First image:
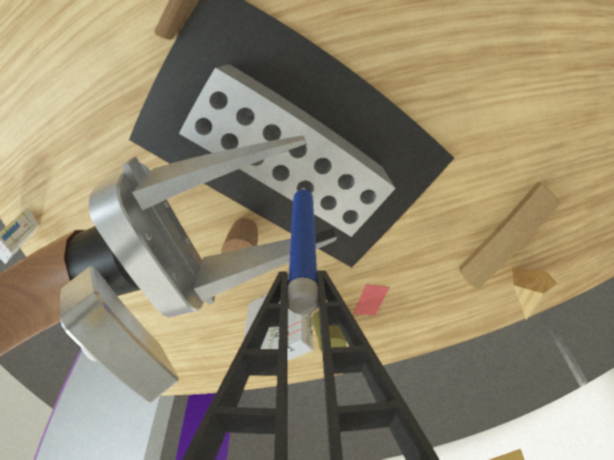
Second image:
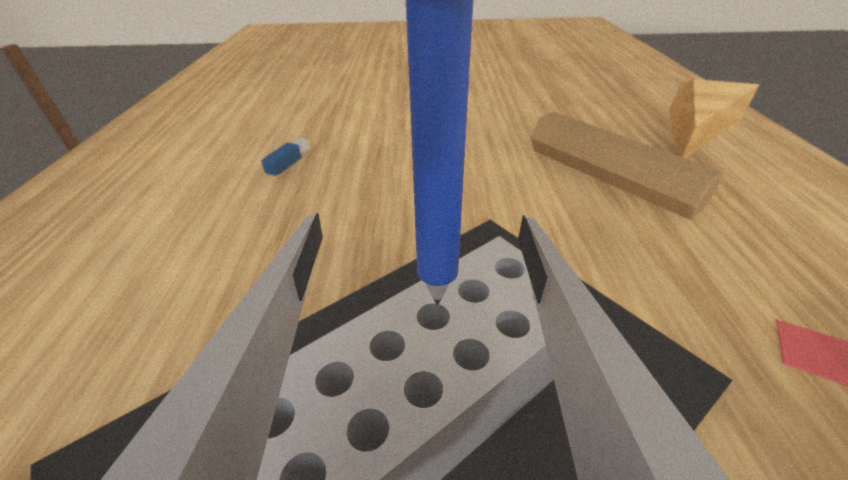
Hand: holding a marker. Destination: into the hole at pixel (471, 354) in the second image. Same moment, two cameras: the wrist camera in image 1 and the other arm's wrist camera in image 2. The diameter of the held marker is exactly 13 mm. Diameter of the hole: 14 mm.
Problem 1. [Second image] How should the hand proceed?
Move the marker 13.2 mm right and 0.6 mm toward the camera. Then guide it straight in.
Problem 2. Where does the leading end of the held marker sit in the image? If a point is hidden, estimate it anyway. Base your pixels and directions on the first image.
(303, 188)
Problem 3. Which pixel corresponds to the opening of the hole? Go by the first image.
(305, 188)
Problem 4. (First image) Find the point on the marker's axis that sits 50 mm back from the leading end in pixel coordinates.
(303, 226)
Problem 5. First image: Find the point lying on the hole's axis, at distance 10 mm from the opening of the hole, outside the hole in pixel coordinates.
(305, 194)
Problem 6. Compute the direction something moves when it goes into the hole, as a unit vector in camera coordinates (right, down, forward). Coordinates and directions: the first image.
[-0.02, -0.54, 0.84]
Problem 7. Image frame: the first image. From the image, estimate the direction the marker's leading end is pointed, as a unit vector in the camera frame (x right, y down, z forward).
[-0.01, -0.54, 0.84]
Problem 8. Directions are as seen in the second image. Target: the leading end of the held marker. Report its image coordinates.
(437, 302)
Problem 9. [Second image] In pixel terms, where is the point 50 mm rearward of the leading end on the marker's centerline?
(438, 176)
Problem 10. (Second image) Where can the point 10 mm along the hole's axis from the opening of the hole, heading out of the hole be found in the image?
(473, 338)
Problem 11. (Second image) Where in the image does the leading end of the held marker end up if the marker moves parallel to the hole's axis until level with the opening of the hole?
(436, 349)
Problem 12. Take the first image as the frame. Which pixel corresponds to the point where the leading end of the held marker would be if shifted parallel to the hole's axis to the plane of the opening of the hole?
(303, 172)
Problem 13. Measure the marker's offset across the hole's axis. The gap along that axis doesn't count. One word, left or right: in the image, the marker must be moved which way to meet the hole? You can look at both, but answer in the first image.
right
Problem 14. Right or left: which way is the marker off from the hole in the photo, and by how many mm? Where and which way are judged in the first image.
Left, 1.4 mm
